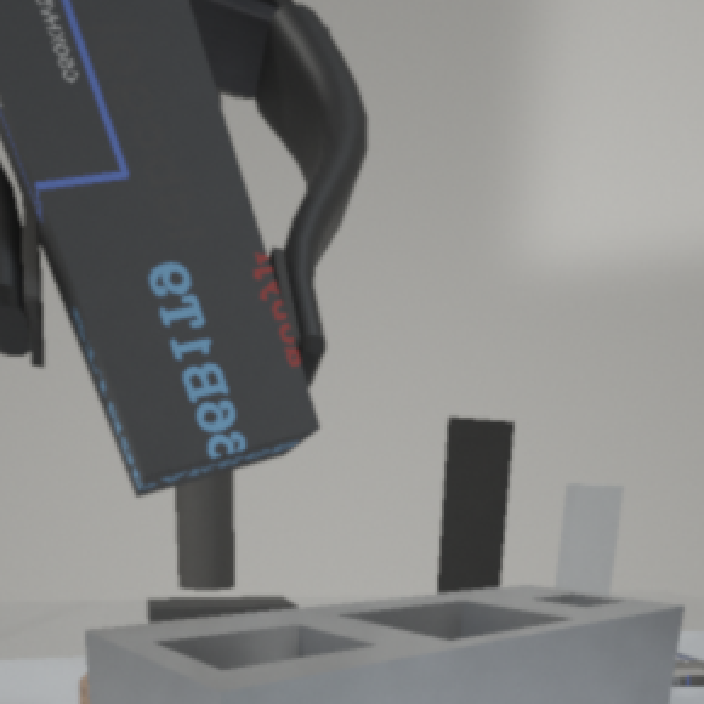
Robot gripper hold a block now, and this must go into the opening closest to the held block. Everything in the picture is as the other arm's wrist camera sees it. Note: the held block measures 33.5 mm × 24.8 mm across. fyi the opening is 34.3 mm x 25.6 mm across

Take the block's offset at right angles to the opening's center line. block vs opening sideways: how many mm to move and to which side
7.8 mm, right

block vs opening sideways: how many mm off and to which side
7.8 mm, left

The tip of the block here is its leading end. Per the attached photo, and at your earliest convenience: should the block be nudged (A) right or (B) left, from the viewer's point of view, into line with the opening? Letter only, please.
A

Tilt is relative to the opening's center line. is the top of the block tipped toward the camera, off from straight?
no

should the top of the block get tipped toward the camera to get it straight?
yes

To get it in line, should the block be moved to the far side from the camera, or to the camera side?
To the camera side, 12.8 mm.

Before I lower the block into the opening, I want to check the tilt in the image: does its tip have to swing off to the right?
No

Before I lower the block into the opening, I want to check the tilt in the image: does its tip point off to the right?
Yes

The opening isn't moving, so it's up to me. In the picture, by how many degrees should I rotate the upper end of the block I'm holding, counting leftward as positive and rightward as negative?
-19°
